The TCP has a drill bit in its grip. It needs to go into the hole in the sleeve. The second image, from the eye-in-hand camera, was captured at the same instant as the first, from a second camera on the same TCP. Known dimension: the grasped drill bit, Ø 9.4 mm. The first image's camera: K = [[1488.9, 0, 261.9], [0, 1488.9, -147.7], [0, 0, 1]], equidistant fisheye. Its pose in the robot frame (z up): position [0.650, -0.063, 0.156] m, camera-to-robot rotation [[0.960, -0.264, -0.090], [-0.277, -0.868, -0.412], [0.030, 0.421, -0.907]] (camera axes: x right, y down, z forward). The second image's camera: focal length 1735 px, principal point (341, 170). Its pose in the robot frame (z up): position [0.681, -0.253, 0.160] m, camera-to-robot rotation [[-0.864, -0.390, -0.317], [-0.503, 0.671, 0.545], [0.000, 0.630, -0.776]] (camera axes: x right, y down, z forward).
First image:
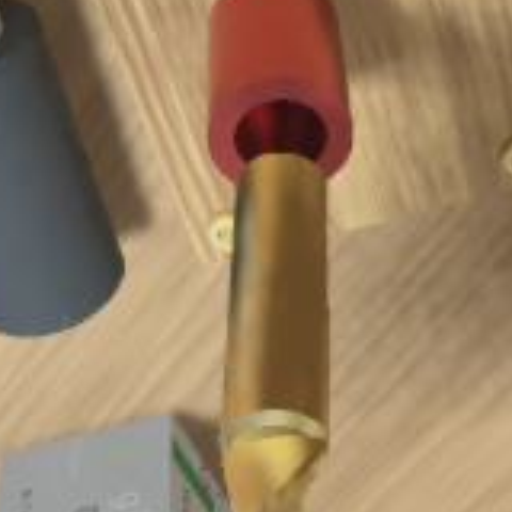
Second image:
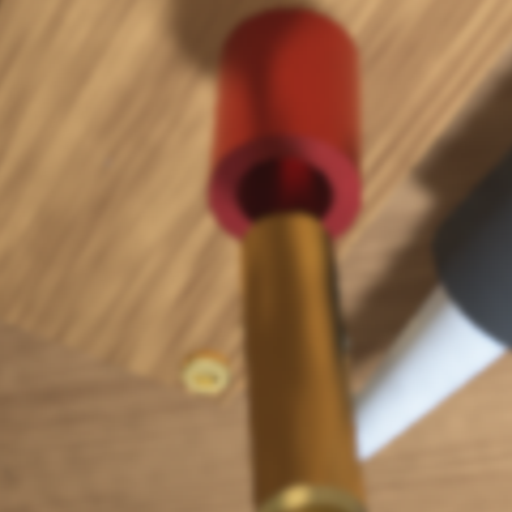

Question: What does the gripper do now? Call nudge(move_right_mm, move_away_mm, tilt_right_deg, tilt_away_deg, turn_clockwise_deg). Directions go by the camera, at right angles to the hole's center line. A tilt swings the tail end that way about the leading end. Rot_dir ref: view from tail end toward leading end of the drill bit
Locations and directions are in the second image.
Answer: nudge(-0.3, 0.0, -5, 1, 0)
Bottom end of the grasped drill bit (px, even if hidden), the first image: (281, 181)
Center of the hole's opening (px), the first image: (280, 138)
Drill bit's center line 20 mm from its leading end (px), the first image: (277, 323)
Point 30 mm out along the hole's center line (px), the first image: (294, 331)
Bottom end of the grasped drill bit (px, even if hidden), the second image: (285, 245)
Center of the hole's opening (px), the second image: (284, 196)
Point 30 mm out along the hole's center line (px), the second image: (275, 419)
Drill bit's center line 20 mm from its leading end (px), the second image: (299, 395)
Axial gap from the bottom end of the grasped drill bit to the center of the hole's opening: 7.3 mm
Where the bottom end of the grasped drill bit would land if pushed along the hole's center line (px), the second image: (287, 196)
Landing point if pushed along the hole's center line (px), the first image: (278, 139)
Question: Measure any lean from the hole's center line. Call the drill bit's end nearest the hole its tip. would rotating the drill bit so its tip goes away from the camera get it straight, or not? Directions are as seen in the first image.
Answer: yes
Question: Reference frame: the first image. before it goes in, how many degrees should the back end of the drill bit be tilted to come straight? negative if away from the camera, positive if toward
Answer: +4°
